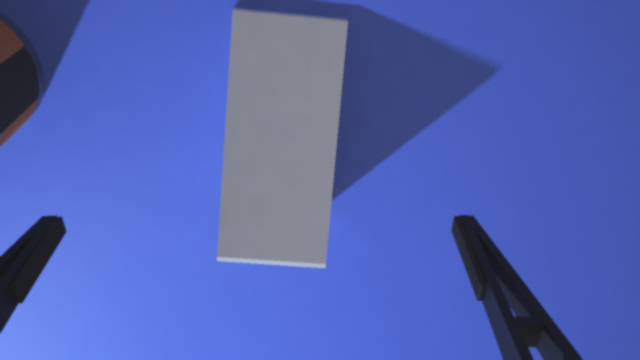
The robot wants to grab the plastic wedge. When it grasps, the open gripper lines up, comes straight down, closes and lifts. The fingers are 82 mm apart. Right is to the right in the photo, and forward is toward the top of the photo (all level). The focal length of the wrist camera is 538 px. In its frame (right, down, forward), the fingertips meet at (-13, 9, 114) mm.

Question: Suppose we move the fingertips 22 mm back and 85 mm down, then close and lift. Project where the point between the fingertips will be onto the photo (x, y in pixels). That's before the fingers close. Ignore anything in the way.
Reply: (280, 131)

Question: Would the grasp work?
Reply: Yes.

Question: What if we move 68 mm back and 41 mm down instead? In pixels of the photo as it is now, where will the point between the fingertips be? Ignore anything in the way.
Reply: (280, 310)

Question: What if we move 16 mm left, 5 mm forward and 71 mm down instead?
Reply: (224, 76)

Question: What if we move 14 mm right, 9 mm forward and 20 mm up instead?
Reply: (332, 249)

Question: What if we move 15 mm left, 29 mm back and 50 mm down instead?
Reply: (231, 203)

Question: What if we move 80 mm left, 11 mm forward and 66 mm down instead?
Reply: (10, 66)

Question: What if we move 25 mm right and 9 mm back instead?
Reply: (373, 256)

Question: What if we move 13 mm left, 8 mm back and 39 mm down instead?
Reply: (224, 162)

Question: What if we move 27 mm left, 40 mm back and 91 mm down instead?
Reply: (214, 167)
